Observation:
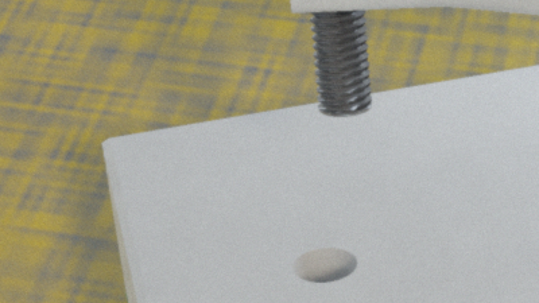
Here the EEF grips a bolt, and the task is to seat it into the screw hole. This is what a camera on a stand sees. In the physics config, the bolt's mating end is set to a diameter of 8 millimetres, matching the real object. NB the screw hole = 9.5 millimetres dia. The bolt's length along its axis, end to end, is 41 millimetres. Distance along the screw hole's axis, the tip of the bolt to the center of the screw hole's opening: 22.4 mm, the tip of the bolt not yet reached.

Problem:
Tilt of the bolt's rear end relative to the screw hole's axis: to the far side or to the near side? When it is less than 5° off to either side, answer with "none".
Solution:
Far side

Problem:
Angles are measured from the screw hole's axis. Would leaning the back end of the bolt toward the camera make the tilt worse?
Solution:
No

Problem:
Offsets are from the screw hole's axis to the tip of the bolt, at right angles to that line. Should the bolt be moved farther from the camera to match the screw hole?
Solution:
No

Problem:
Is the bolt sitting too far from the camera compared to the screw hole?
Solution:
Yes

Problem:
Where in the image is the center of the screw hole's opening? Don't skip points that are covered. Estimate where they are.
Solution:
(325, 265)

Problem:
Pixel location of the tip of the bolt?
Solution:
(345, 109)

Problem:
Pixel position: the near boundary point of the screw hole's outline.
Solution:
(326, 282)

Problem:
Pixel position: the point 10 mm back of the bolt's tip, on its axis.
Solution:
(340, 41)

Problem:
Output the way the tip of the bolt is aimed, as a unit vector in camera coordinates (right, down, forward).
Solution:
[0.08, 0.94, 0.34]

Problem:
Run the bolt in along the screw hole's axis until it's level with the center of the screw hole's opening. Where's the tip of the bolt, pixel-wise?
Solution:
(357, 243)
